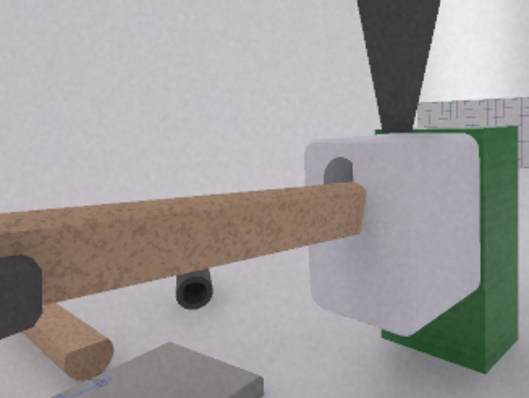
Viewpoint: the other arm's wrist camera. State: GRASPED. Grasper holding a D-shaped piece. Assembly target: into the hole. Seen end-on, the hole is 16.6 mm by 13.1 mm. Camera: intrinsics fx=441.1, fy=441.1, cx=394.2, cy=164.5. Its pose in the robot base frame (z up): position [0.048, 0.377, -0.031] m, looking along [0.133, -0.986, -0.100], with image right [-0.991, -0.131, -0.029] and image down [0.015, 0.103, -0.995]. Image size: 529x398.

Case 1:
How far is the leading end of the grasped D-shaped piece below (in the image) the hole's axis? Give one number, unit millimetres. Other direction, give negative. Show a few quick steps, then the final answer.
Tip at [352, 208], hole at [341, 183]
Gap along the axis ≈ 0.7 mm
Pushed straight in, it lands at [354, 208]
Its miss has a component of 26.7 px down in the image
Scale that way ≈ 3.22 px/mm
Offset = 26.7 / 3.22 = 8.3 mm
=> +8.3
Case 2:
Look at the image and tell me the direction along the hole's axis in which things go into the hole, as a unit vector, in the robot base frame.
[-0.49, -0.87, 0.00]
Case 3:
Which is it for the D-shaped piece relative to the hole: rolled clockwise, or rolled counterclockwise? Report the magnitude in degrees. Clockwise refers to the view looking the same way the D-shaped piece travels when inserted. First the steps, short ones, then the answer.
Across its tip, its midline runs from [349, 233] to [356, 183]
Matched to the hole, that would run from [352, 234] to [353, 182]
So it's rolled about 10° clockwise
=> Clockwise, 10°
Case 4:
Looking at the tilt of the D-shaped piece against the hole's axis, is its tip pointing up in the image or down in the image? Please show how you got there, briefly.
Tip at [352, 208]
50 mm back along its center line: [194, 233]
If it were straight, that would be at [196, 248]
The difference has a component of 15.7 px up in the image
At about 4.61 px/mm, that's 15.7 / 4.61 = 3.4 mm
Its rear end leans asin(3.4 / 50) = 4° that way, so its tip points down in the image
=> Down
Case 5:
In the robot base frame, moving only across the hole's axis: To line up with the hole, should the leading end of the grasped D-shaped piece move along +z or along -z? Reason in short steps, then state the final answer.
Move down in the image ≈ -8.3 mm, along [-0.21, 0.12, -0.97]
Move farther from the camera ≈ 3.0 mm, along [0.85, -0.48, -0.24]
z: -8.3 × -0.97 + 3.0 × -0.24 = 7.3 mm
=> +z
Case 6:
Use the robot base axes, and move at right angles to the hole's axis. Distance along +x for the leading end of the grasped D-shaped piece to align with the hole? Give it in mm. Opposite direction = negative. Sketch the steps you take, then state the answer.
Move down in the image ≈ -8.3 mm, along [-0.21, 0.12, -0.97]
Move farther from the camera ≈ 3.0 mm, along [0.85, -0.48, -0.24]
x: -8.3 × -0.21 + 3.0 × 0.85 = 4.3 mm
=> +4.3
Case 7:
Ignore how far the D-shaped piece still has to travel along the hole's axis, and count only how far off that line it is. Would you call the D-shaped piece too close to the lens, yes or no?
Yes
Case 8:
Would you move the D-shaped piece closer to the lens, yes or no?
No
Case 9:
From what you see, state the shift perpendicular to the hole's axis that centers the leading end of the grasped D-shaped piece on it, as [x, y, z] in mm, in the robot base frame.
[4.2, -2.4, 7.4]
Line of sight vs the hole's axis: 45°
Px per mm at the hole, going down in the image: 3.2
